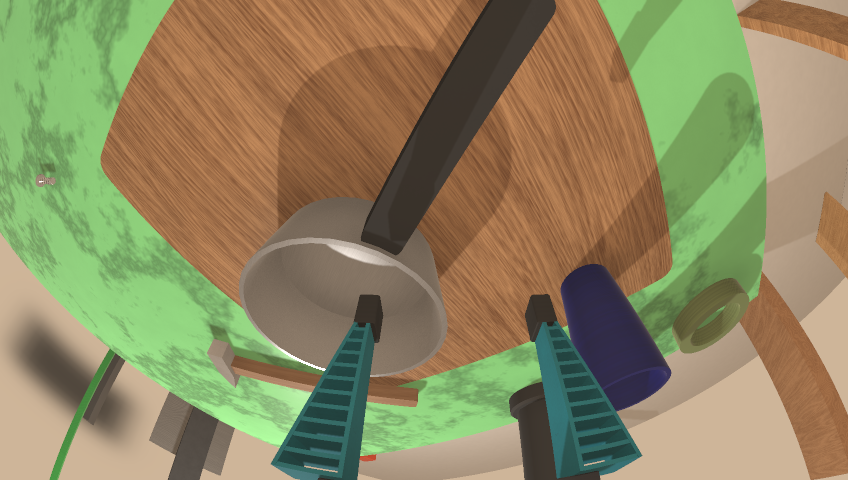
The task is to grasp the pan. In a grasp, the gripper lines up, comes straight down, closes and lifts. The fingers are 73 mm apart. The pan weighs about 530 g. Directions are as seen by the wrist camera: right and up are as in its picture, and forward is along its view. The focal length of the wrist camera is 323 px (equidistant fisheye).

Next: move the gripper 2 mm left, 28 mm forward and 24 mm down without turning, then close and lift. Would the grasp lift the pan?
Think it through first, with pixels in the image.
Open fingertips: (384, 335) and (506, 335)
Their height above the table: 65 mm
Way in: clear.
Between the pads: nothing. They close 10 mm short of it.
Answer: No
